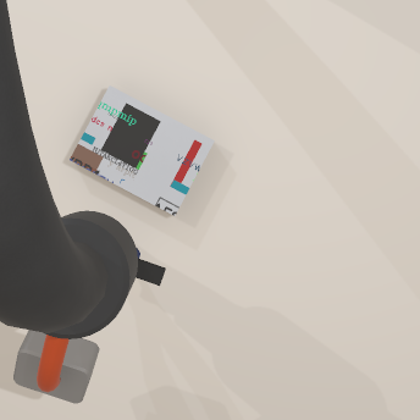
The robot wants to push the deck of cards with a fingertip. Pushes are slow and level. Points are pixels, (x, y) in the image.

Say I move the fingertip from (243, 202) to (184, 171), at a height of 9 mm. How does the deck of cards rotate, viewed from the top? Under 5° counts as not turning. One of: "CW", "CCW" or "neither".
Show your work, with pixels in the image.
In the image, it goes mostly left.
The center of mass is at (142, 150).
The push's line passes through the center of mass.
Pushing left, through the center of mass, slides it with almost no turn.
Answer: neither
